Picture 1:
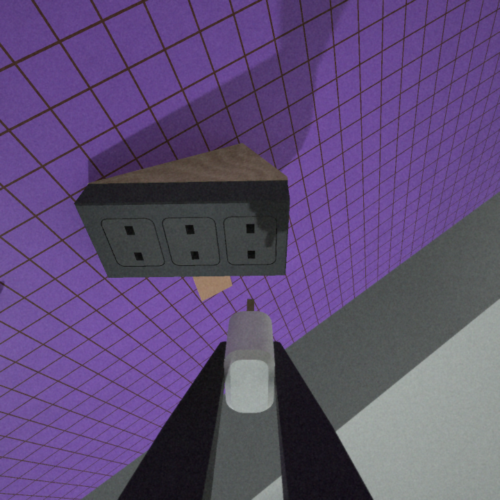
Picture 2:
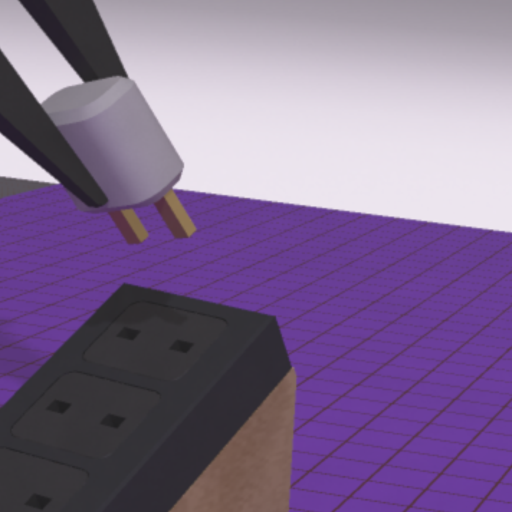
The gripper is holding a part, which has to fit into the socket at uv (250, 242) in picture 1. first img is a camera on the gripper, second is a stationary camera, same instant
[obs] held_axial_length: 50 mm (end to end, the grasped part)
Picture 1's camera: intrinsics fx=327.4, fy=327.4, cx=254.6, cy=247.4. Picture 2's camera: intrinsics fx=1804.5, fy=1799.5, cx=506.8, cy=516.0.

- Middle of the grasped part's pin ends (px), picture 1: [250, 319]
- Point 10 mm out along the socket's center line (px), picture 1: [250, 252]
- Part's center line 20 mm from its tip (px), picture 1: [250, 342]
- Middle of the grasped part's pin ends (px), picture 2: [162, 238]
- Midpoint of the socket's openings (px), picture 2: [154, 339]
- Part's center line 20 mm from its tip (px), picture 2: [128, 182]
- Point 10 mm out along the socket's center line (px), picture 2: [145, 316]
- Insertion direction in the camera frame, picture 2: [0.16, 0.70, 0.69]
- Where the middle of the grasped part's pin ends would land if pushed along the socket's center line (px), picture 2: [204, 352]
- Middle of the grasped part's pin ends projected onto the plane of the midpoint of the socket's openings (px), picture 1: [251, 264]

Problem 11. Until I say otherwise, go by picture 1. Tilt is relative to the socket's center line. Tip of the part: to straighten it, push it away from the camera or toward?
Toward

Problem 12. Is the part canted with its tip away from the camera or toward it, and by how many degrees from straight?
Tip away from the camera, 17.5°

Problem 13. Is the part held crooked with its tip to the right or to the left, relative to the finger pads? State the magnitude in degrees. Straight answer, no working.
0.0 deg

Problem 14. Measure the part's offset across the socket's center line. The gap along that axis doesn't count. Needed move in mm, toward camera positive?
20 mm

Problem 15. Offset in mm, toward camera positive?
-20 mm

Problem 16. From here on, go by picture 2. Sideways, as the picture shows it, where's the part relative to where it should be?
Too far right

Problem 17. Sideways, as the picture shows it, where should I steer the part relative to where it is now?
Further left
